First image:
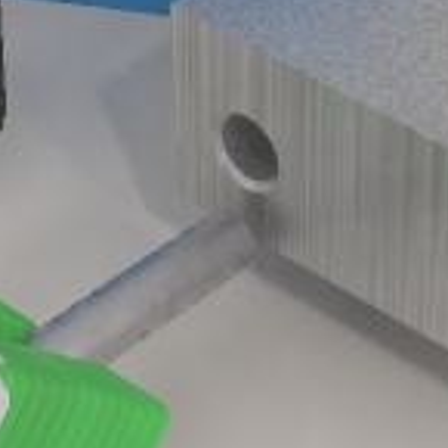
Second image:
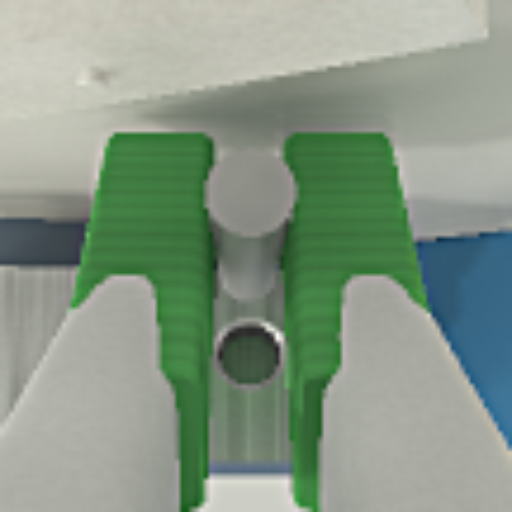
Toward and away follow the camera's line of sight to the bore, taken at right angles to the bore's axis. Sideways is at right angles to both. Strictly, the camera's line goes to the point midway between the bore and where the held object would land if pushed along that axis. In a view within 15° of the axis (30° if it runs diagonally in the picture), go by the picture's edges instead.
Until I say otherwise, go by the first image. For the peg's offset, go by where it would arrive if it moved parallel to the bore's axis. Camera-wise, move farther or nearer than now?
Nearer
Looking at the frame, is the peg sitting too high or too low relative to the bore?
Too low
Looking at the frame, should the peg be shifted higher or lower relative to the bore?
Higher
